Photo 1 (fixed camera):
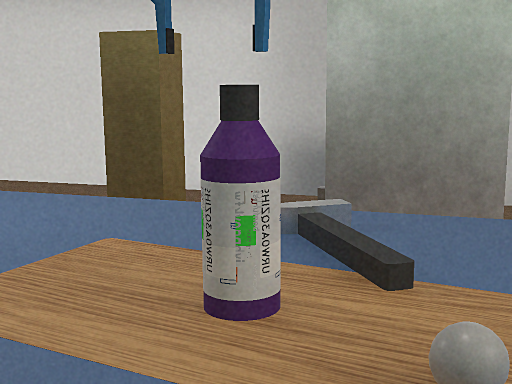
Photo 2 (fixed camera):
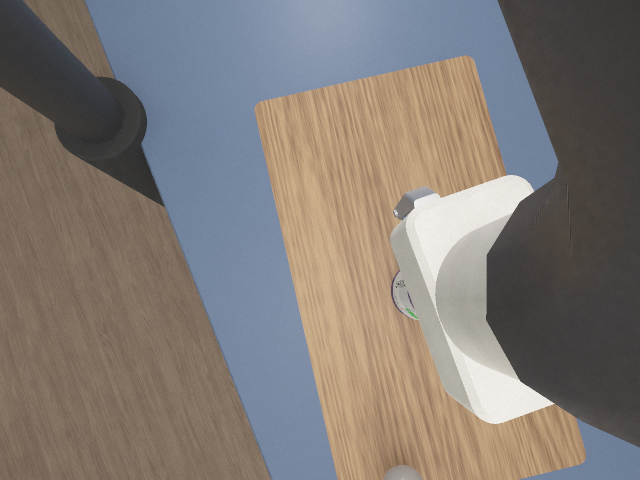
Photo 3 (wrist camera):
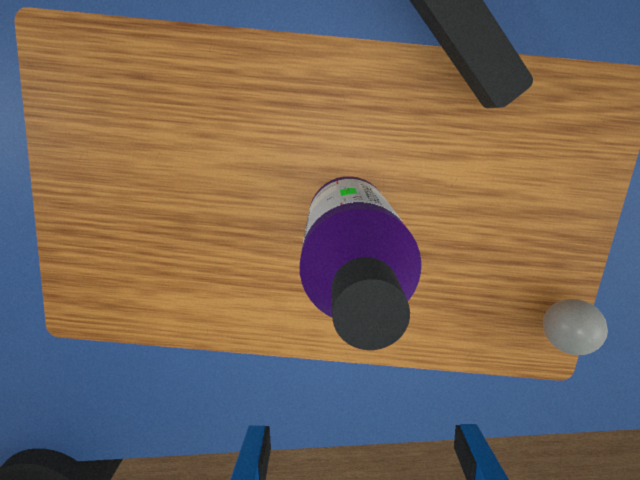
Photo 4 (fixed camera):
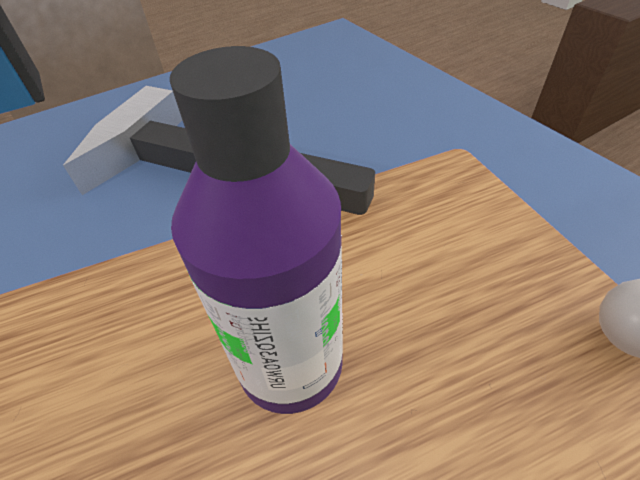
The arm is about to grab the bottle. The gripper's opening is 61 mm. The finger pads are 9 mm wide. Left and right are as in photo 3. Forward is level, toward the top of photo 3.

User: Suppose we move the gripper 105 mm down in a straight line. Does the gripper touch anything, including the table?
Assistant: No.
